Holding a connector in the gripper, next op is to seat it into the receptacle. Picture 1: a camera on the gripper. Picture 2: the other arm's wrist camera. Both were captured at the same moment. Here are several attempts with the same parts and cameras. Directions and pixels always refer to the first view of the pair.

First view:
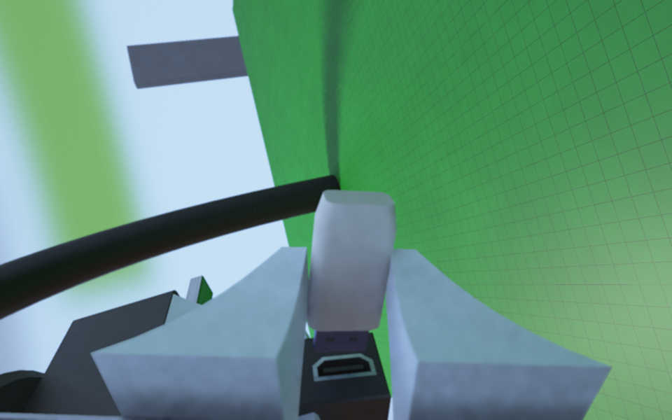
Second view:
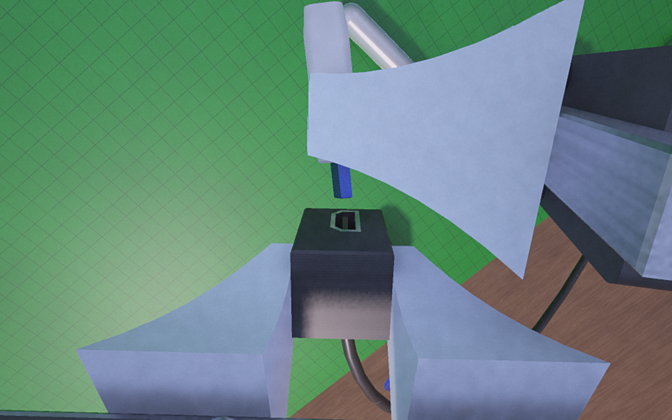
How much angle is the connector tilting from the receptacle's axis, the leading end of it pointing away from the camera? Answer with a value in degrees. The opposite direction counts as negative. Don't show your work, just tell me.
-8
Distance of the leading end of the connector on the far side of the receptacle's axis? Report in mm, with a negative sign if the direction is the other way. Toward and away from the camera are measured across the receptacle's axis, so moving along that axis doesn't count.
0.4
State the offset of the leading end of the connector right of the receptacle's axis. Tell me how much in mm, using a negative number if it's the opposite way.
-1.6
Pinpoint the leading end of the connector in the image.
(338, 346)

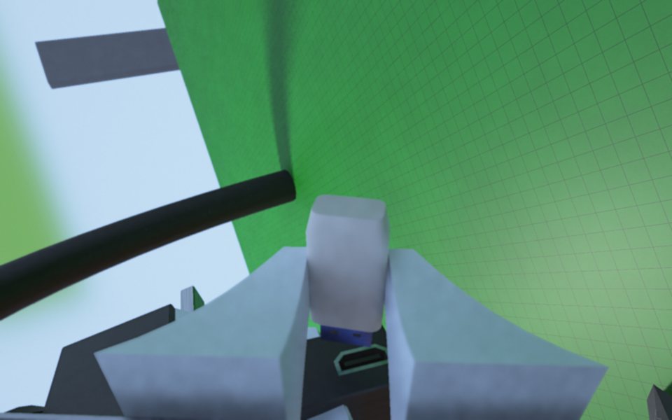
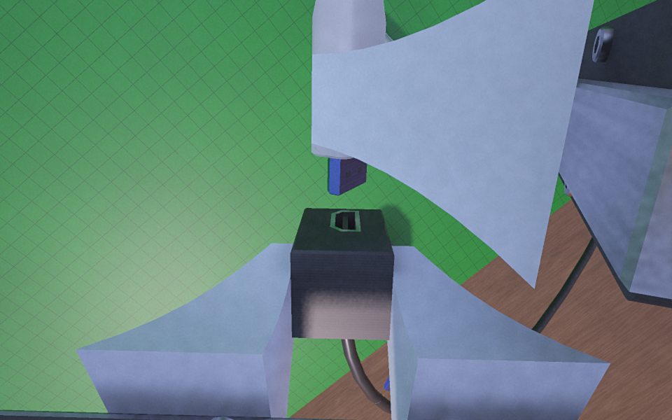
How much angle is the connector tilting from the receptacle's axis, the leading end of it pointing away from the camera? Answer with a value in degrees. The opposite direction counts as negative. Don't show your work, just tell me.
1
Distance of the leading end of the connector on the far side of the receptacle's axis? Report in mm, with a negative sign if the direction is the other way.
-1.9
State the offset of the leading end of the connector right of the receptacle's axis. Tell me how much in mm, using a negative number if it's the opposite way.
-4.9
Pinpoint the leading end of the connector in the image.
(346, 337)

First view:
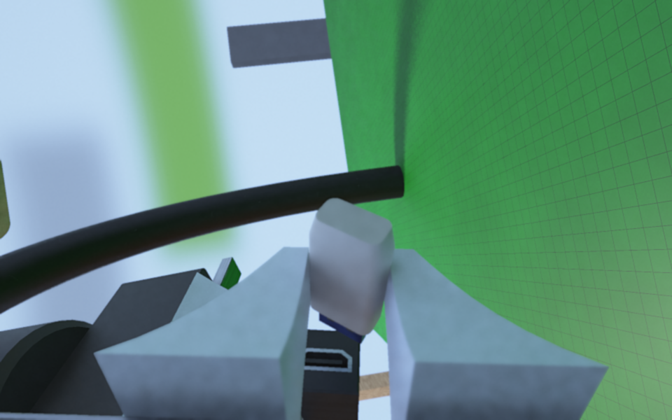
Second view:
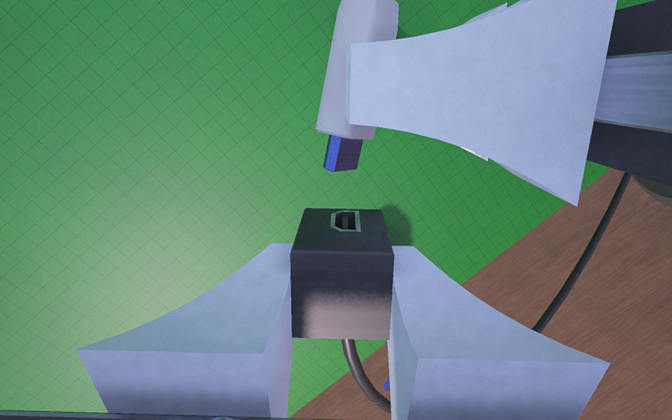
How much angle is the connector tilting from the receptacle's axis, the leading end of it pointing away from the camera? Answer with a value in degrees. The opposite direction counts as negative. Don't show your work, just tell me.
11
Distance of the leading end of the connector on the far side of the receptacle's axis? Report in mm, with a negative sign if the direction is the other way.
1.5
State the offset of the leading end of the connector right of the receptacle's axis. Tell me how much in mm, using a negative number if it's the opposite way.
5.9
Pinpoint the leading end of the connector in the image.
(343, 326)
